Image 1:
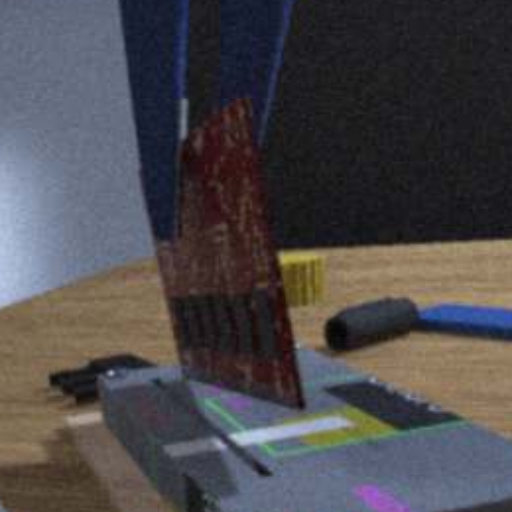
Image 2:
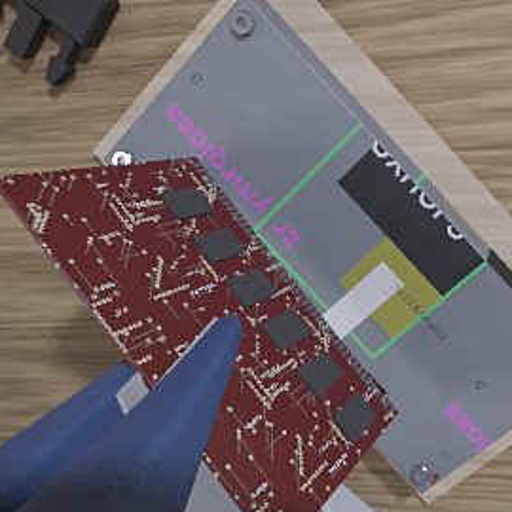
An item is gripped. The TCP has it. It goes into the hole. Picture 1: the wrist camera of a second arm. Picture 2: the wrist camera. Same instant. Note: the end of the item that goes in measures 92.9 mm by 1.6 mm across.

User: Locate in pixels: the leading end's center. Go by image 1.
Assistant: (232, 390)

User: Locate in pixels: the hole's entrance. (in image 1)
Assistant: (200, 418)

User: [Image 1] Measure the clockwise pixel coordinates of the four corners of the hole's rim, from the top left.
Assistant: (150, 380), (160, 378), (272, 473), (259, 475)

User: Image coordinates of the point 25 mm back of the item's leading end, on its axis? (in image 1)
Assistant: (211, 286)

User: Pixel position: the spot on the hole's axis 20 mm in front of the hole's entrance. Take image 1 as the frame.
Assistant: (194, 337)

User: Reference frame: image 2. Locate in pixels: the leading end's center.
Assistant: (293, 283)

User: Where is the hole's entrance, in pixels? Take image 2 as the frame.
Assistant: (277, 282)

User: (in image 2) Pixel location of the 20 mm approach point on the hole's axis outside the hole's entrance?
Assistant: (245, 306)

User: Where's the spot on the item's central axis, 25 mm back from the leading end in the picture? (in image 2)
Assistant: (237, 311)

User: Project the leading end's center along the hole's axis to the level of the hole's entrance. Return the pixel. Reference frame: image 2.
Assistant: (302, 276)

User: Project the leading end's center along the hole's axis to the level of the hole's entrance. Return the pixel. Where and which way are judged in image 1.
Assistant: (234, 417)

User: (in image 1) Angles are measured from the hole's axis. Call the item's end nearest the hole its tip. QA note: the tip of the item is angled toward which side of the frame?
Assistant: Right

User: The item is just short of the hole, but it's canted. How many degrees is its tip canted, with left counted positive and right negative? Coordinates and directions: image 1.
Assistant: -7°

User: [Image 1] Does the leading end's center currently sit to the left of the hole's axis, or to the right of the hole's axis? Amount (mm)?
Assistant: right, 8.2 mm

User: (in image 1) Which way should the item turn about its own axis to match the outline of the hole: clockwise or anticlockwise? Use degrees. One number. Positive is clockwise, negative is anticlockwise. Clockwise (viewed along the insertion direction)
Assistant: 0

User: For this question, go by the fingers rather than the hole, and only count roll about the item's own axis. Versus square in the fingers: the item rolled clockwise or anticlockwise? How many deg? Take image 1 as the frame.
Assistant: anticlockwise, 27 degrees

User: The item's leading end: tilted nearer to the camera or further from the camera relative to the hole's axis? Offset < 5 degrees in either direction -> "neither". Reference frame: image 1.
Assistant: nearer

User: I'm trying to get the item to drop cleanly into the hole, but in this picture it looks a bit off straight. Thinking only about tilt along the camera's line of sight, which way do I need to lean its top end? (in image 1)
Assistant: Toward the camera

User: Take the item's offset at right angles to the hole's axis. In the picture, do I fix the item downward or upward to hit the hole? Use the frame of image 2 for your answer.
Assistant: Fix it downward in the picture.

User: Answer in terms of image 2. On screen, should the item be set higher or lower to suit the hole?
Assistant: lower
